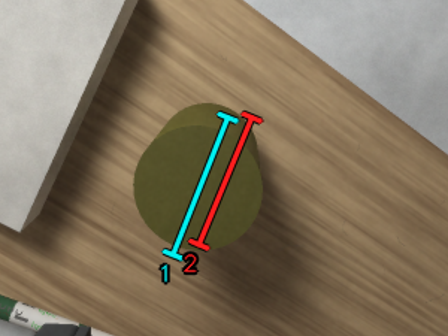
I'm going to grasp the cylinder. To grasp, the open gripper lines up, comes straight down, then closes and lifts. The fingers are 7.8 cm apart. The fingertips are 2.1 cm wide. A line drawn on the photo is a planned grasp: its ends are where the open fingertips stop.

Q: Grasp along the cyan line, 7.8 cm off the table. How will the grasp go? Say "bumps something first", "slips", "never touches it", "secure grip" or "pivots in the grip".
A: secure grip
